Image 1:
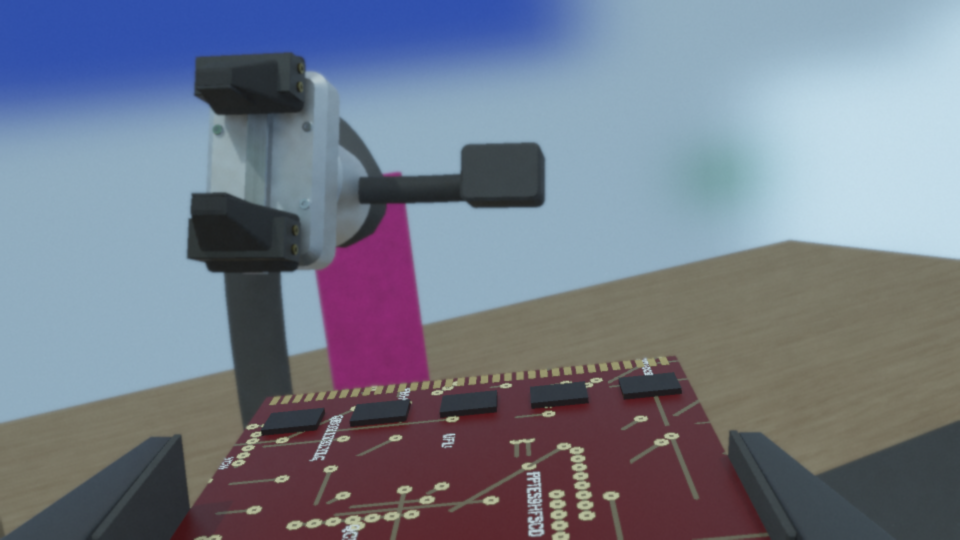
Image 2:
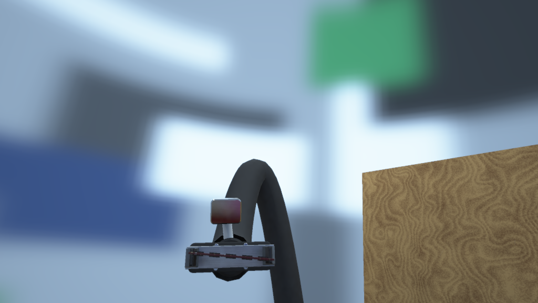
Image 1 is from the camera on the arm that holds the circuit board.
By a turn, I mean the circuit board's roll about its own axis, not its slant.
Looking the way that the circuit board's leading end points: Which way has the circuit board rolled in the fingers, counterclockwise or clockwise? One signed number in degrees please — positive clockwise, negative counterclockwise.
-6
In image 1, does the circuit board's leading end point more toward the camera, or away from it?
Away
